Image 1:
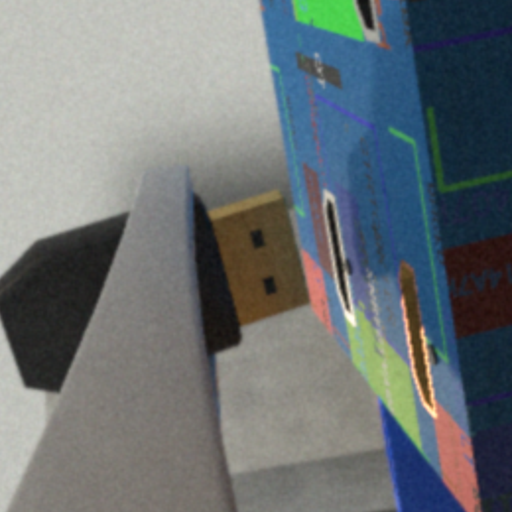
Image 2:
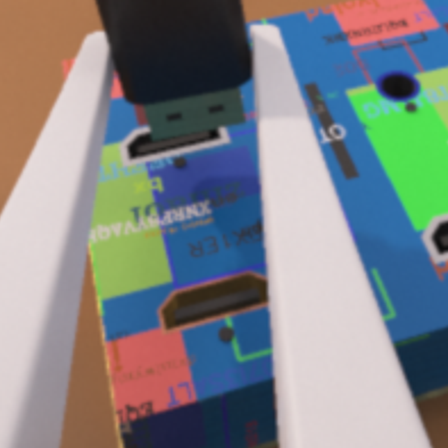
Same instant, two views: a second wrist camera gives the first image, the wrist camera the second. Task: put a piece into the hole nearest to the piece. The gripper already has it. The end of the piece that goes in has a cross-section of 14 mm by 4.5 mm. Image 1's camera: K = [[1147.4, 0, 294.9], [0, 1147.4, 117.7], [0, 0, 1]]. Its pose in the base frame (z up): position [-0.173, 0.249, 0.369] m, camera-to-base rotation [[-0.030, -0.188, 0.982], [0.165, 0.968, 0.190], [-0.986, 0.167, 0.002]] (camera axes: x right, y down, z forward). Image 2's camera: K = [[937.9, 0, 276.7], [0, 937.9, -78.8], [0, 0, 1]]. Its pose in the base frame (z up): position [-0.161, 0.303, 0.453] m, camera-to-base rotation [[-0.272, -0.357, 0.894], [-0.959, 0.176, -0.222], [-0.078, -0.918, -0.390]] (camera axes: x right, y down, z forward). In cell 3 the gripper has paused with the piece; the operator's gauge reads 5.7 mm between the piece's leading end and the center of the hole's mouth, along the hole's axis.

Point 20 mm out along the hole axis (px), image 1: (176, 292)
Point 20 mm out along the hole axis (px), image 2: (161, 40)
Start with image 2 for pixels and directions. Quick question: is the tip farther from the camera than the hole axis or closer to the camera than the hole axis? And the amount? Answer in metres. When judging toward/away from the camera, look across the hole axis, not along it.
Closer, 0.003 m
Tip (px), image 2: (198, 121)
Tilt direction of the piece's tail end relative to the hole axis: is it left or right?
Left
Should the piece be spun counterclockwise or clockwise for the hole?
Counterclockwise
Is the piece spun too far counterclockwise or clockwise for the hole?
Clockwise
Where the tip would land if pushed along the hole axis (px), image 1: (340, 232)
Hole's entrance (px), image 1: (337, 254)
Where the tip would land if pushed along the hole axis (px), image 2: (201, 148)
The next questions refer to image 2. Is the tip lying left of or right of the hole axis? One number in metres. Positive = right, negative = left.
0.004
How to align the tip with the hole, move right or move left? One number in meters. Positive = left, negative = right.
0.004
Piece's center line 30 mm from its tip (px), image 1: (43, 325)
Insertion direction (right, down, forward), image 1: [0.96, -0.20, 0.19]
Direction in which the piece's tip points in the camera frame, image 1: [0.94, -0.29, 0.17]
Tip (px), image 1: (293, 243)
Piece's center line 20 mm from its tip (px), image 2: (175, 21)
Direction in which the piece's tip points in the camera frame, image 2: [0.11, 0.81, 0.58]
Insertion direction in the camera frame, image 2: [0.02, 0.83, 0.56]
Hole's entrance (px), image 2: (173, 138)
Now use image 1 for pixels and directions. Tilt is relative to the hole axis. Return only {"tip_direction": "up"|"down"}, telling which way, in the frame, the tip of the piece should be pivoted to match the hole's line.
{"tip_direction": "down"}
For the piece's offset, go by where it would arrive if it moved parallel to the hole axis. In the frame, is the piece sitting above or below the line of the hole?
Above
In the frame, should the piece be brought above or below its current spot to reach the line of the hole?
Below
